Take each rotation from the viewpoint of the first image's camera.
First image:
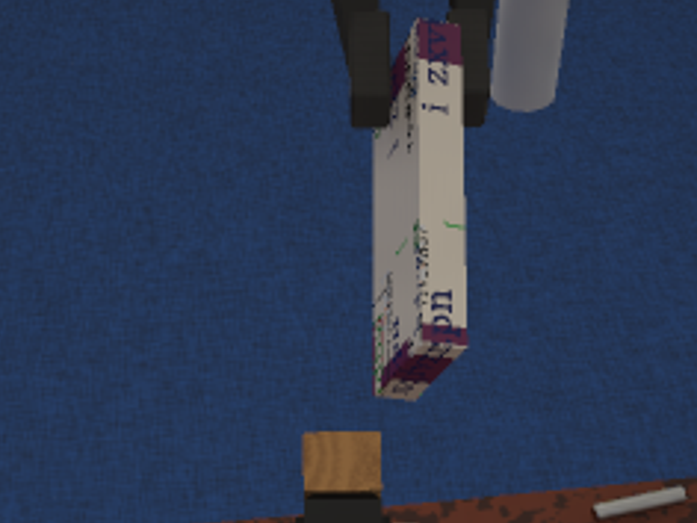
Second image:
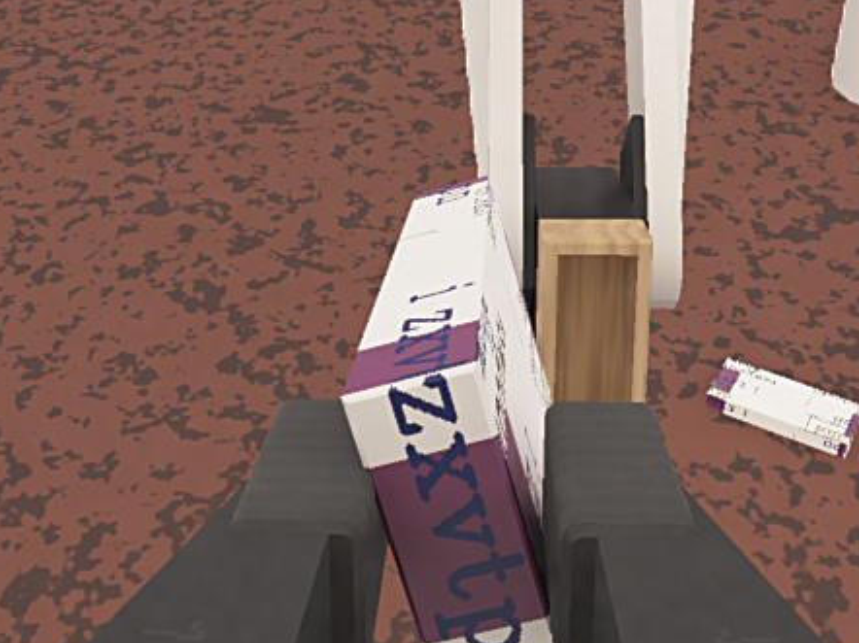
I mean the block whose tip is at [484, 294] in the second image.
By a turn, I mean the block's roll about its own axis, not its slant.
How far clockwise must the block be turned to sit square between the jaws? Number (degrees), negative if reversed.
-16
